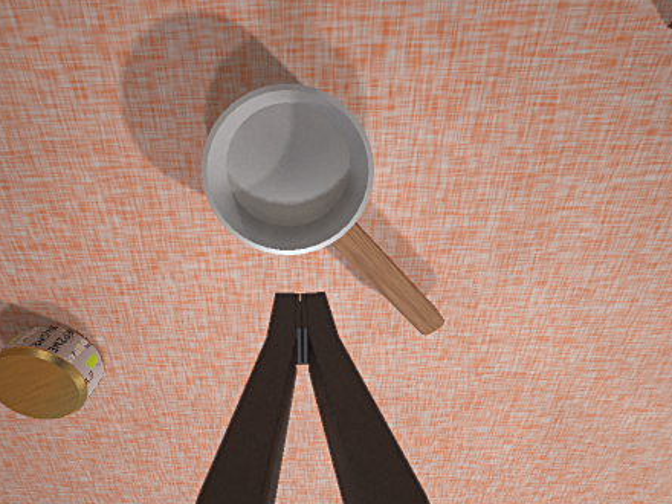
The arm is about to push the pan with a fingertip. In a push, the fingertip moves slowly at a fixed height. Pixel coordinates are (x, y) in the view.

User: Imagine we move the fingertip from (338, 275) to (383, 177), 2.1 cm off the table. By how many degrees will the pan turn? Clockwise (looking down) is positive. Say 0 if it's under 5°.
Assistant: -56
